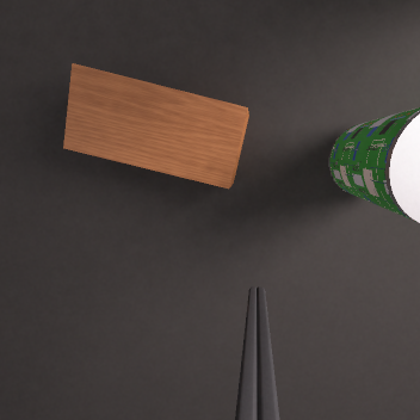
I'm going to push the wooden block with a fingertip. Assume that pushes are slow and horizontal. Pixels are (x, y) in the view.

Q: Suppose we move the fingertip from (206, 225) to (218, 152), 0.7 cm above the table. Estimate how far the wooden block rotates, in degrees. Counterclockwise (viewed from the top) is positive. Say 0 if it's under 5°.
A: 17
